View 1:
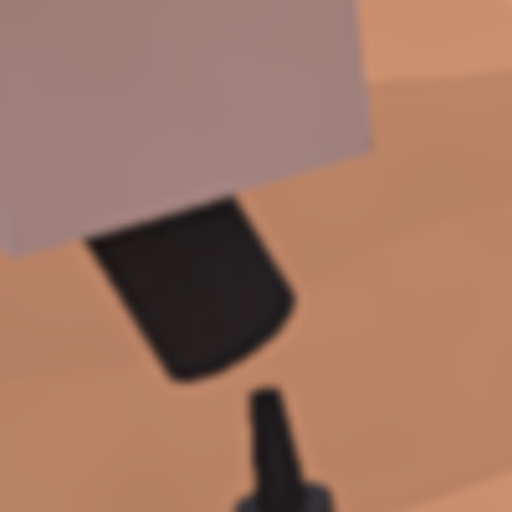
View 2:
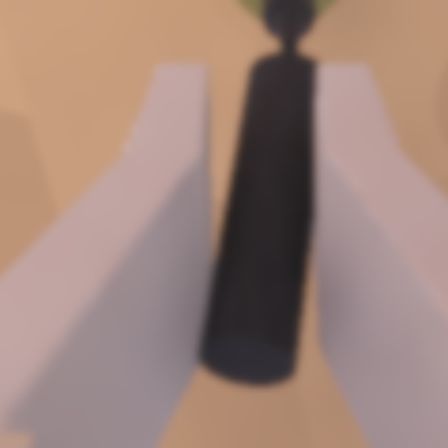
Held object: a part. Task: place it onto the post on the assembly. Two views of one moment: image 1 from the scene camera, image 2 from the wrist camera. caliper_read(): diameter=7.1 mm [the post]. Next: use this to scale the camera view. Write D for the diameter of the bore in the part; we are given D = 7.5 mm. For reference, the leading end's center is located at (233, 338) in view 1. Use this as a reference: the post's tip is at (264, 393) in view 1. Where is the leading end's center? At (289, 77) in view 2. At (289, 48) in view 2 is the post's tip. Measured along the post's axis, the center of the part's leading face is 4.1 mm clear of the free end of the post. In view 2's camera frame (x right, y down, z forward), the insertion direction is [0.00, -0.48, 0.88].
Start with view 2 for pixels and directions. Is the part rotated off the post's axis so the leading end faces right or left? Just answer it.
right
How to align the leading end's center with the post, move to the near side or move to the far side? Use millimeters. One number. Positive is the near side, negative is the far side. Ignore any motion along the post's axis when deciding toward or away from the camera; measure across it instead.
1.4
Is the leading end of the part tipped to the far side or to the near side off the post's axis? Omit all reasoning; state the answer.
near side
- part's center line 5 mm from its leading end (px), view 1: (193, 273)
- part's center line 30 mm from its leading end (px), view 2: (254, 316)
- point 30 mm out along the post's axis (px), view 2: (295, 203)
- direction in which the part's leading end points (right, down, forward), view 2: [0.13, -0.74, 0.66]
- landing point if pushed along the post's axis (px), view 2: (289, 59)
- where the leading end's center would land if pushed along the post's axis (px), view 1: (243, 399)
